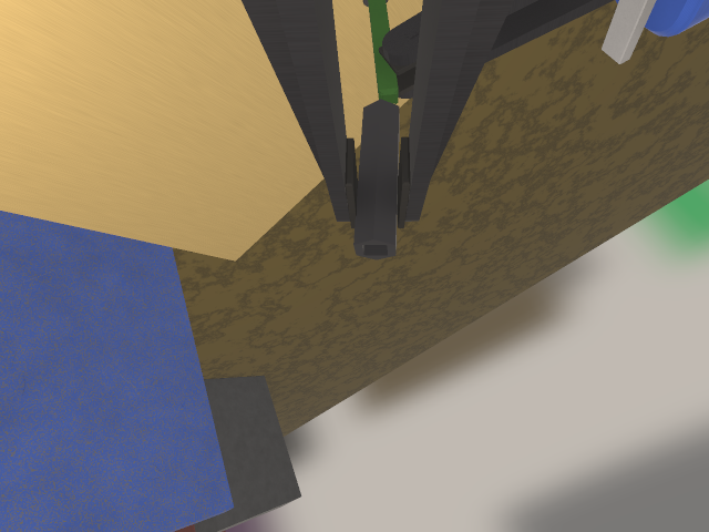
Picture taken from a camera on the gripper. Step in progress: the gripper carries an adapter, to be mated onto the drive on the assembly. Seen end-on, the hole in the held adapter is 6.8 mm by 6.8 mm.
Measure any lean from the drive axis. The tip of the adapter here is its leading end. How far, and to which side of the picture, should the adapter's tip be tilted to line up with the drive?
7° to the left

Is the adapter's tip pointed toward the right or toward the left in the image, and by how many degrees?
Toward the right, 7°

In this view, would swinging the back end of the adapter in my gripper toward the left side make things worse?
Yes

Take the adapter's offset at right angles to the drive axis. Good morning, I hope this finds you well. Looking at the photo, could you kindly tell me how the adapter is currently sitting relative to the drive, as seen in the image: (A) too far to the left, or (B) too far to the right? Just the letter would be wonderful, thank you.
A

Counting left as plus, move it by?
-2.8 mm

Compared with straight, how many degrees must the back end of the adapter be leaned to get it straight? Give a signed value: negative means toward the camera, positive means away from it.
-2°

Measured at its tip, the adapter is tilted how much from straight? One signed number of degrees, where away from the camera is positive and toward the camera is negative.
-2°

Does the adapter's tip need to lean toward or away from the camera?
It needs to lean away from the camera.
